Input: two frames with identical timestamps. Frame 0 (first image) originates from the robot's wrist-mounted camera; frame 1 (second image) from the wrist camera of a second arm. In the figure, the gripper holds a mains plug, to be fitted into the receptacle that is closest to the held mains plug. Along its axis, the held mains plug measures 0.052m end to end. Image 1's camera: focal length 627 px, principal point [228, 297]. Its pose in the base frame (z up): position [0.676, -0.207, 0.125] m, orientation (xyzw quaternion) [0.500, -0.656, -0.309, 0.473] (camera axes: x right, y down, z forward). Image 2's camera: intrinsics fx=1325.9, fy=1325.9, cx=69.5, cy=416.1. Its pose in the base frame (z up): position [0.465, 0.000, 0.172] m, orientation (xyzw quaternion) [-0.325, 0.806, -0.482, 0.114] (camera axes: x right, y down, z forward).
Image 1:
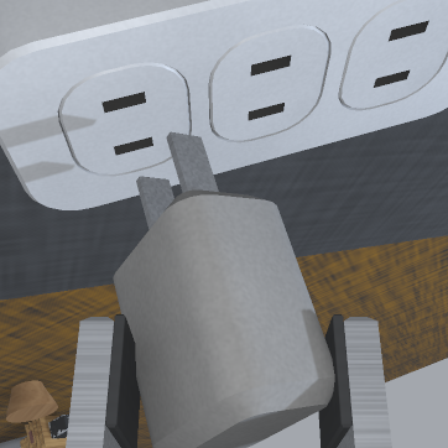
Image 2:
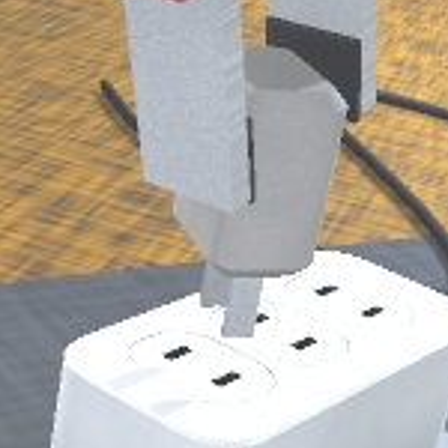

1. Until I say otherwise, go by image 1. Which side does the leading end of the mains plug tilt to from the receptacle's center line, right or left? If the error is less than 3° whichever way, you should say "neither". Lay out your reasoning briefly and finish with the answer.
Leading end at [167, 158]
50 mm back along its center line: [245, 423]
If it were straight, that would be at [257, 419]
The difference has a component of 12.8 px left
At about 6.57 px/mm, that's 12.8 / 6.57 = 1.9 mm
Its back end leans asin(1.9 / 50) = 2° that way, so its leading end points right
Answer: neither
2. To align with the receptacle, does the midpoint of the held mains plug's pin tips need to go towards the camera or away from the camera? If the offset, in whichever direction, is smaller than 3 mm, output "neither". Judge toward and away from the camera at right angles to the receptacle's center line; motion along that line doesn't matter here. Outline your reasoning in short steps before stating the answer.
Image 1: leading end at [167, 158], receptacle at [129, 125]
Image 2: leading end at [225, 321], receptacle at [201, 365]
Let g be the gap along the axis, d the offset away from image 1's camera, and s the offset to the right in image 1
s ≈ 4.7 mm
In image 1 it looks 7.3 mm out along the axis: 0.78 g + 0.62 d - 0.02 s = 7.3
In image 2 it looks 9.7 mm out along the axis: 0.89 g - 0.22 d + 0.41 s = 9.7
Solving: g = 8.9 mm, d = 0.7 mm
Answer: neither
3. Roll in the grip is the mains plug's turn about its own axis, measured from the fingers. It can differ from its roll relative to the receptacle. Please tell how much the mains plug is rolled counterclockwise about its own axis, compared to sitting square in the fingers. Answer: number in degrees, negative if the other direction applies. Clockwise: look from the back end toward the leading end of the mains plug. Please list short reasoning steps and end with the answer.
Across its leading end, its midline runs from [151, 155] to [182, 160]
Square in the fingers, that would run from [150, 162] to [184, 154]
So it's rolled about 32° clockwise
Answer: -32
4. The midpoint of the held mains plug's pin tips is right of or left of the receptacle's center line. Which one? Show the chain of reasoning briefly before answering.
Leading end at [167, 158], receptacle at [129, 125]
Gap along the axis ≈ 8.9 mm
Pushed straight in, it lands at [153, 119]
Its miss has a component of 25.2 px right
Scale that way ≈ 5.39 px/mm
Offset = 25.2 / 5.39 = 4.7 mm
Answer: right
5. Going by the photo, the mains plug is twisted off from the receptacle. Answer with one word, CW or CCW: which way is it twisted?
CW
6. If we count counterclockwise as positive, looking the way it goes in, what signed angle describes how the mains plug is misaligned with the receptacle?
-32°
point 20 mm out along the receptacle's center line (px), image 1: [158, 215]
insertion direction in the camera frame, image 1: [-0.31, -0.88, 0.36]
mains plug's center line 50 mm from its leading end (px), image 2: [271, 76]
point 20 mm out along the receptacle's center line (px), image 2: [220, 275]
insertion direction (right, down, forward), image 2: [-0.13, 0.85, 0.51]
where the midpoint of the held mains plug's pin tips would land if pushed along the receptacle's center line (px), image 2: [216, 360]
